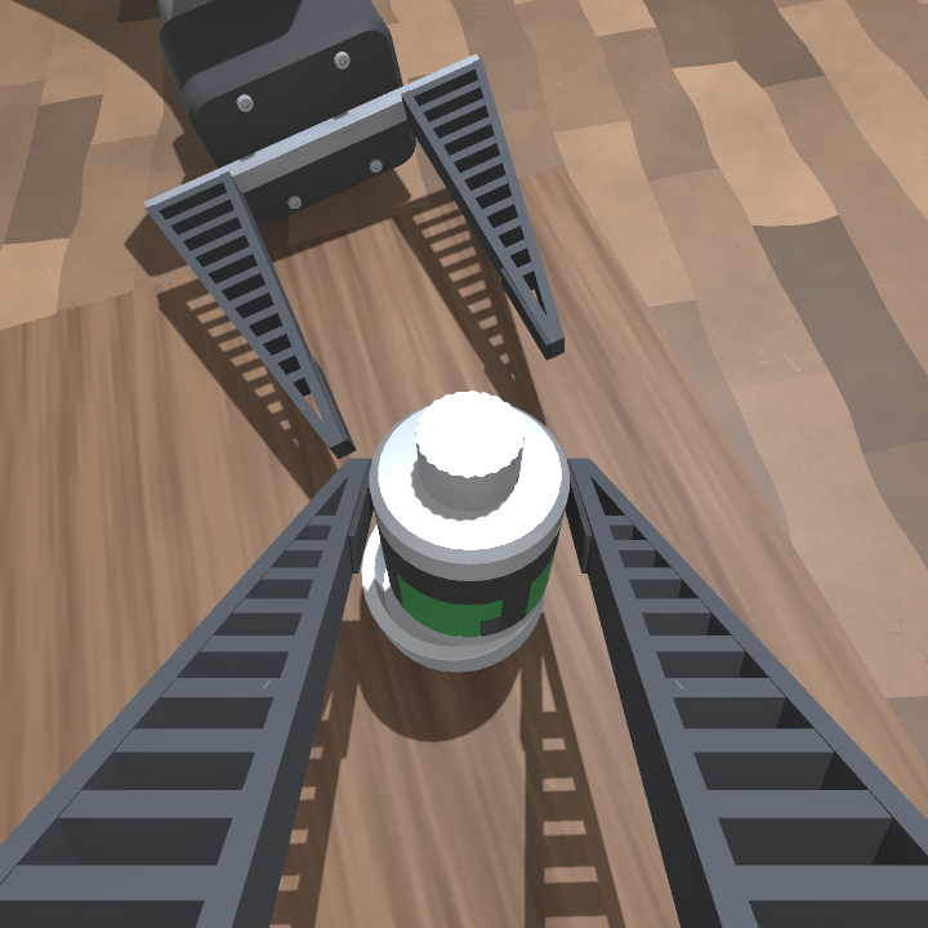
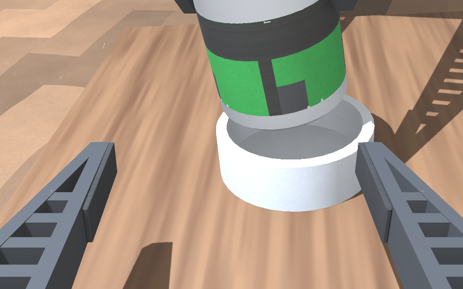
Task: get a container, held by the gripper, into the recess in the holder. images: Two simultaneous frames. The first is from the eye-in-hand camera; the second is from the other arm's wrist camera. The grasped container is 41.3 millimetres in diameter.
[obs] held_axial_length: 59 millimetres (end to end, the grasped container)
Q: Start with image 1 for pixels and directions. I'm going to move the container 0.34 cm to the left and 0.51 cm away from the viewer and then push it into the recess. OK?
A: No. Tilt the container's back end 6° to the left and 6° toward the viewer, pivoting on its lower end. Then make that move, and push it straight in.
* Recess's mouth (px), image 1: (453, 564)
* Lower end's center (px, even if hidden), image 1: (468, 570)
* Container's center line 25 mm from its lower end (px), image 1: (468, 522)
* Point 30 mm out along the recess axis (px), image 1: (441, 522)
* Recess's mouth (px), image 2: (293, 121)
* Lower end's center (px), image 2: (284, 95)
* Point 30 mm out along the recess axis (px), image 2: (290, 35)
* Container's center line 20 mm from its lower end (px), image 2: (273, 42)
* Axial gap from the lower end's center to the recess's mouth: 0.68 cm
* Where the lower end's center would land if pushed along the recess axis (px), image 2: (284, 113)
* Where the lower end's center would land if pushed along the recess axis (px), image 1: (470, 578)
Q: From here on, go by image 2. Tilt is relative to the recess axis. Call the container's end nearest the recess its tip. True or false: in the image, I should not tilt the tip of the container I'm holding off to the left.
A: False
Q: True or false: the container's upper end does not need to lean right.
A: false
